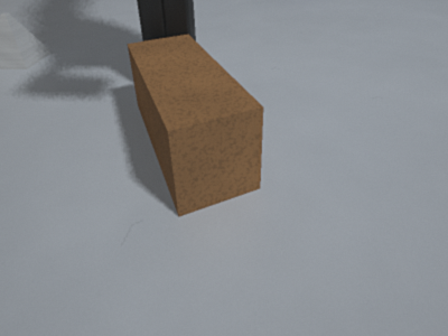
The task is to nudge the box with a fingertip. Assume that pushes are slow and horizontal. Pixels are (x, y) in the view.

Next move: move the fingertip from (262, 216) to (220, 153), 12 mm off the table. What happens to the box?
It slides along with almost no turn.
